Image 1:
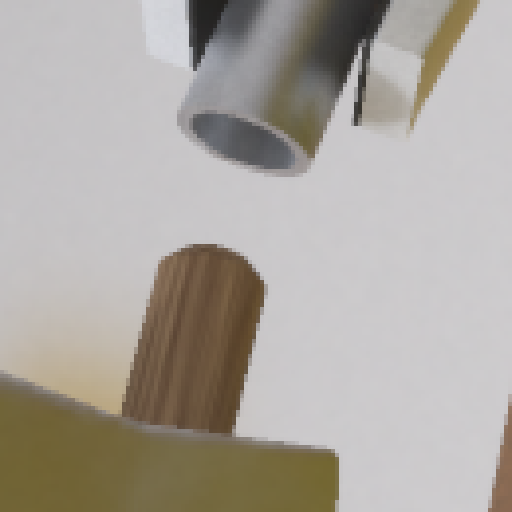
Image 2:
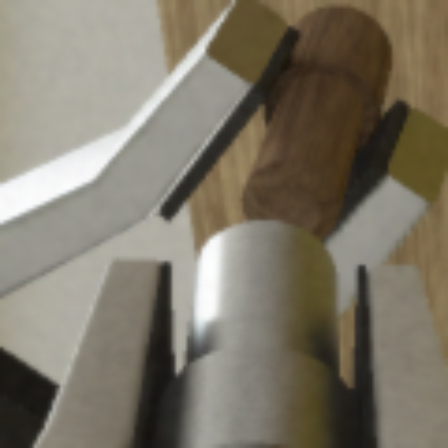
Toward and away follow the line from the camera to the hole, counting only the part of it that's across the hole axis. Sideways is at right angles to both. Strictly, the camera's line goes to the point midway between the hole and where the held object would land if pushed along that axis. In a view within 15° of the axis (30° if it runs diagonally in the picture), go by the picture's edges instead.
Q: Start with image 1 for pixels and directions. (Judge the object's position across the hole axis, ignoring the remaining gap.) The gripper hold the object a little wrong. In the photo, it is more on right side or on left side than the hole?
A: Right side

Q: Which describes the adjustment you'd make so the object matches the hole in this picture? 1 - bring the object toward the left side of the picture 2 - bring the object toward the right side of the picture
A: 1

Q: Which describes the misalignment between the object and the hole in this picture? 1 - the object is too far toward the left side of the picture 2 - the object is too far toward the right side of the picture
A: 2

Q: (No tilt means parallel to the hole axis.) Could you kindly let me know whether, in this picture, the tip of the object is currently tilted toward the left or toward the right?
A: The tip is tilted toward the left.

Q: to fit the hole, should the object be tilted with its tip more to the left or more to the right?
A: right

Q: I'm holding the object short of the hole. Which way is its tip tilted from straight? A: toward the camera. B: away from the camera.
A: B

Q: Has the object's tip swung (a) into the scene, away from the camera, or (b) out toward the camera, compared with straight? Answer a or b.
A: a
